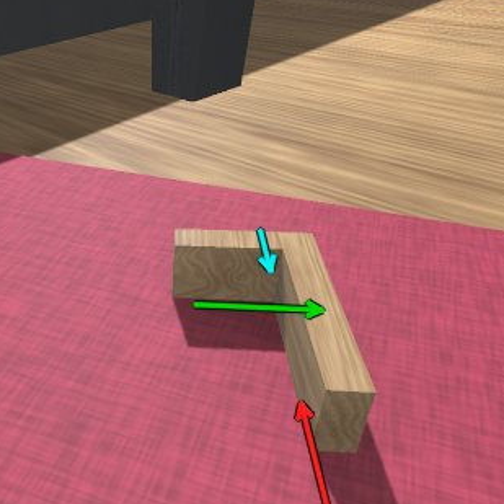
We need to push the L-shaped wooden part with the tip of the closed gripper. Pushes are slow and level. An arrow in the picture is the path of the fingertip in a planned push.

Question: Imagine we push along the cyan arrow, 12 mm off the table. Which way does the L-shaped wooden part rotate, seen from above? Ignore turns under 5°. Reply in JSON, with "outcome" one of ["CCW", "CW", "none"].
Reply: {"outcome": "none"}
